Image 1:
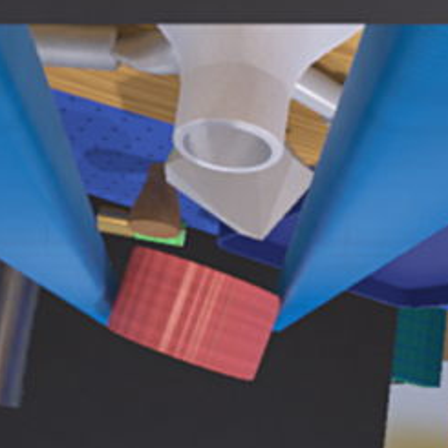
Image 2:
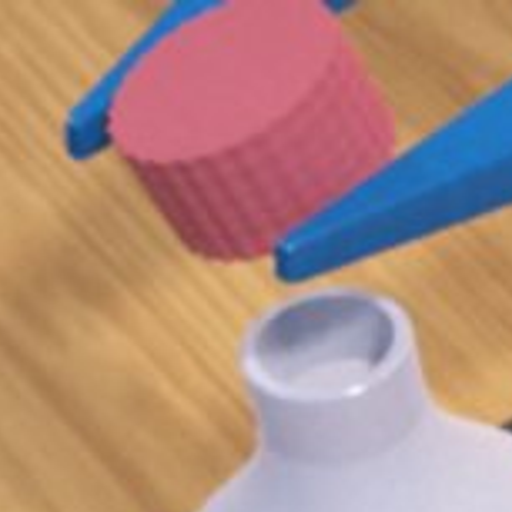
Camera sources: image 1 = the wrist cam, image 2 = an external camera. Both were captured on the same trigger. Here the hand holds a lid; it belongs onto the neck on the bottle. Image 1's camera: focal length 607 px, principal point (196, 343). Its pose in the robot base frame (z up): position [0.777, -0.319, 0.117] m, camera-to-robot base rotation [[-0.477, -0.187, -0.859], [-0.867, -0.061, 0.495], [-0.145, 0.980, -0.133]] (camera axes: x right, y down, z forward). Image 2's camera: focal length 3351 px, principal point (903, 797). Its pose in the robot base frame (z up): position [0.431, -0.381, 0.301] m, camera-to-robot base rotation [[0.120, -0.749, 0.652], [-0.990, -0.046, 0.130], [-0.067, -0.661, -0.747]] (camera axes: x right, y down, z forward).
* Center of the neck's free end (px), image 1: (227, 148)
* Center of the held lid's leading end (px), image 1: (208, 274)
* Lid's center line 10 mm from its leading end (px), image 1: (187, 331)
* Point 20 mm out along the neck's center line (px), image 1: (210, 263)
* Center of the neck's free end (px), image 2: (324, 341)
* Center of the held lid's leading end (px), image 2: (285, 176)
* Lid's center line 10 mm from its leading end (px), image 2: (238, 102)
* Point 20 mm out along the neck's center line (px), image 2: (286, 192)
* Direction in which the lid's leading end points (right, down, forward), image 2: [0.33, 0.61, 0.72]
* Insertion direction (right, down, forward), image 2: [0.07, 0.66, 0.75]
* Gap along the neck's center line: 22 mm
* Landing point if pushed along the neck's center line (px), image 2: (327, 339)
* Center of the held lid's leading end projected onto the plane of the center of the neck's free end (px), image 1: (227, 148)
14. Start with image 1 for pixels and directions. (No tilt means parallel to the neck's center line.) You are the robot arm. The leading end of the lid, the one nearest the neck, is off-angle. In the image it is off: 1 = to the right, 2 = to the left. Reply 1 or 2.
1
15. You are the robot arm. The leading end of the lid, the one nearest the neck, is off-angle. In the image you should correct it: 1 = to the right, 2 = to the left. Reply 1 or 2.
2
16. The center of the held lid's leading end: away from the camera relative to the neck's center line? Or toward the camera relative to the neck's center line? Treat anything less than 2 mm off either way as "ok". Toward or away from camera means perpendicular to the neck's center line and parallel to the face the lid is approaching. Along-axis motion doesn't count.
ok
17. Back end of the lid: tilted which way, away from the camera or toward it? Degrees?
Away from the camera, 11°
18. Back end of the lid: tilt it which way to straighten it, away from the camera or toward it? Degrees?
Toward the camera, 11°
